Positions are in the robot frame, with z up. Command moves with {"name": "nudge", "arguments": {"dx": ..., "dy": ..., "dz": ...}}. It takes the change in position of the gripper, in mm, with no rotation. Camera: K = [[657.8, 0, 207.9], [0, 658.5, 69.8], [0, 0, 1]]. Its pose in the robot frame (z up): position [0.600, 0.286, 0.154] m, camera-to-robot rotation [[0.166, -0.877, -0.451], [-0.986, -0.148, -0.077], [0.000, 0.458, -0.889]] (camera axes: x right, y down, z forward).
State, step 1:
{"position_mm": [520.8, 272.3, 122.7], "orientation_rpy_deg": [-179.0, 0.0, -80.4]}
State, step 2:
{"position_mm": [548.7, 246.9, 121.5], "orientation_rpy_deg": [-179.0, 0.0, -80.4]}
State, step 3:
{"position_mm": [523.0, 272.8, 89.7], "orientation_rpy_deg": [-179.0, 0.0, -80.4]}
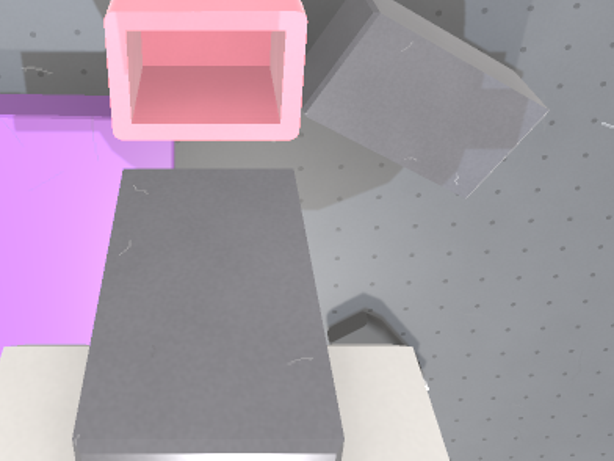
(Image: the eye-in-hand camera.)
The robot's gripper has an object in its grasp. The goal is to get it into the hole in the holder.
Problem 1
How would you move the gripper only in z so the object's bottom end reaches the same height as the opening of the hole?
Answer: {"name": "nudge", "arguments": {"dx": 0.0, "dy": 0.0, "dz": -21.8}}
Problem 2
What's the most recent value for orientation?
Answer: [-179.0, 0.0, -80.4]
